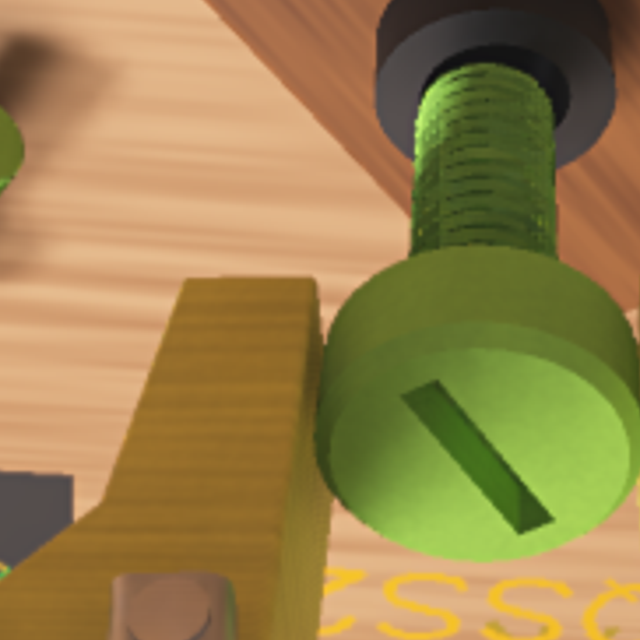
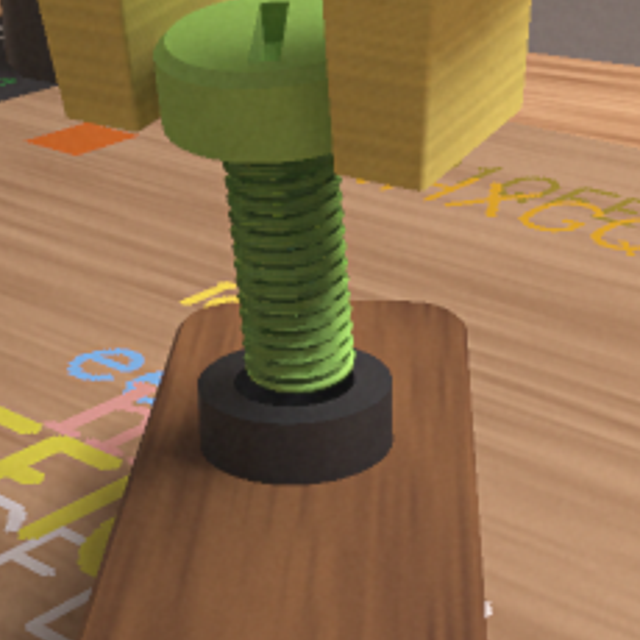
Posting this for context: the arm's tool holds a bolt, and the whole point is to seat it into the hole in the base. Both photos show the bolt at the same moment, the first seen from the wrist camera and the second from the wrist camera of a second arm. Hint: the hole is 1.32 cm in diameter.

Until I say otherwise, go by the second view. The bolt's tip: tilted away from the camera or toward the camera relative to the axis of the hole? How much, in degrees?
8 degrees away
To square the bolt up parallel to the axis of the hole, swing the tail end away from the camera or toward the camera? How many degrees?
8 degrees away
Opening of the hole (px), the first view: (495, 99)
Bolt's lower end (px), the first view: (486, 115)
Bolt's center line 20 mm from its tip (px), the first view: (483, 275)
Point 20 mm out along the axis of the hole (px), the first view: (502, 280)
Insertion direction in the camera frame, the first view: [-0.02, -0.61, 0.79]
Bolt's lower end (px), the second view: (300, 365)
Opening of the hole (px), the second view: (294, 380)
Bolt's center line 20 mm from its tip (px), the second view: (284, 199)
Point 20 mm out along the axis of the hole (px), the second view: (288, 205)
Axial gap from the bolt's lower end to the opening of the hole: 2.0 mm
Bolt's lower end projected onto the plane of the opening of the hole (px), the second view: (300, 382)
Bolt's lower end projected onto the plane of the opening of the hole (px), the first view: (485, 99)
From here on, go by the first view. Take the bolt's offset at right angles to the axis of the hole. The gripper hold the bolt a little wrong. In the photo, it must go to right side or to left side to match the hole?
Right side
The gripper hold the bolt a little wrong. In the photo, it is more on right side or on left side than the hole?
Left side
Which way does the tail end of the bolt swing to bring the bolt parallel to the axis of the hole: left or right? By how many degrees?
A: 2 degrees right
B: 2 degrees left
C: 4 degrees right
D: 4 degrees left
A
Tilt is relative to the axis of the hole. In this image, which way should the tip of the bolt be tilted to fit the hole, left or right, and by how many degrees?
Left, 2 degrees
